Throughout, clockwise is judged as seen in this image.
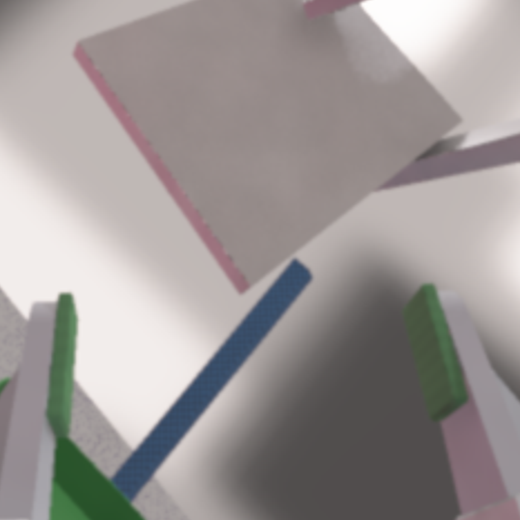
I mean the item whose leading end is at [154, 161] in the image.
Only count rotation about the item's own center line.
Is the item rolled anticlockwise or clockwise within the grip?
anticlockwise
